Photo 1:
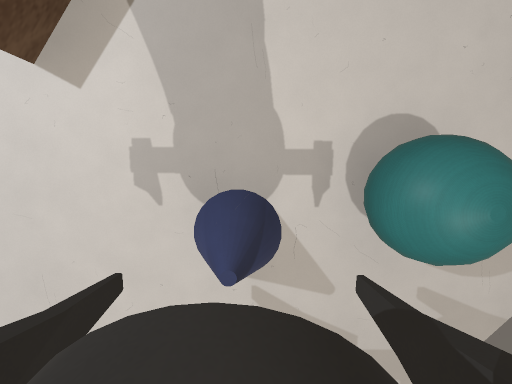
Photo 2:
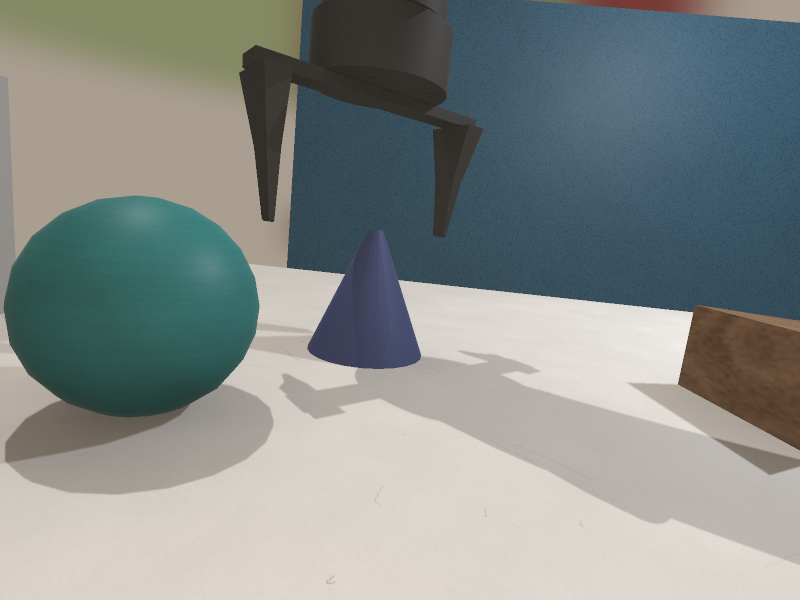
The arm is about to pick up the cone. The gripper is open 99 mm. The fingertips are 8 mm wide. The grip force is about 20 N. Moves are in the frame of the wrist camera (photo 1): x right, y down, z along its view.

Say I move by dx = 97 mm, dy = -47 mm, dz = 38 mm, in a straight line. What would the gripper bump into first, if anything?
The ball
